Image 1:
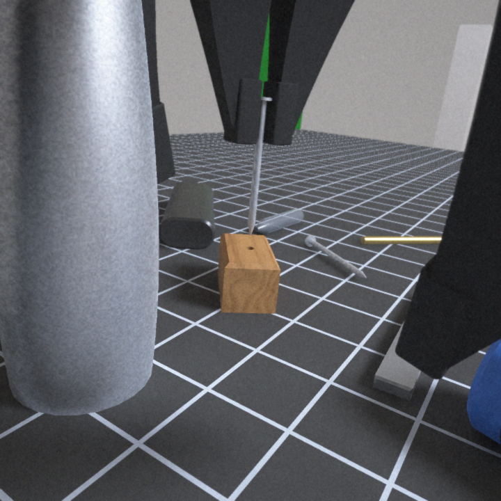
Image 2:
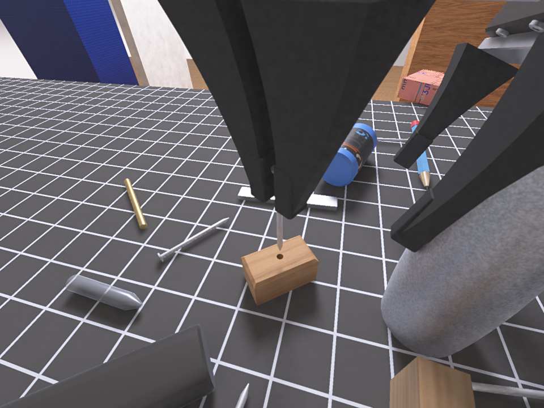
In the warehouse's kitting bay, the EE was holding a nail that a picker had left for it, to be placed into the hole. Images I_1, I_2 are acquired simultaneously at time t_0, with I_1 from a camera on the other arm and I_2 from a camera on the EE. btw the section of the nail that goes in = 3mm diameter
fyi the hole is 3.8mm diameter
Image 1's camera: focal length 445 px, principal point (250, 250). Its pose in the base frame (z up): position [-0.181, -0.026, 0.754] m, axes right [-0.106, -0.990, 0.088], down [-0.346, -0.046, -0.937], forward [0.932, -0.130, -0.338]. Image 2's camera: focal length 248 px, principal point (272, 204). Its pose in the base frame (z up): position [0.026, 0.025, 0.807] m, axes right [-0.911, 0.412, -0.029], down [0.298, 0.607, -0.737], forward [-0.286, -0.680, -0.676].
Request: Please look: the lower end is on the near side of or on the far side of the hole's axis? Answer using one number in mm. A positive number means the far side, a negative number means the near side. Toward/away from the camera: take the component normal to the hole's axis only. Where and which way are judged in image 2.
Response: 0
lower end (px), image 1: (250, 234)
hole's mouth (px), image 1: (249, 248)
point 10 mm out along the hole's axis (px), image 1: (251, 225)
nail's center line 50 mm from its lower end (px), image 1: (262, 107)
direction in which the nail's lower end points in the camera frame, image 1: [-0.09, 0.94, 0.34]
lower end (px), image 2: (280, 250)
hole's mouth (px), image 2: (279, 256)
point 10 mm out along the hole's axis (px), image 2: (279, 245)
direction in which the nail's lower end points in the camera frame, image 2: [0.03, 0.74, 0.67]
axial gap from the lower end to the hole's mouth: 6 mm
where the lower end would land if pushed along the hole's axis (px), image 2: (280, 256)
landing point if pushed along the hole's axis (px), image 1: (249, 248)
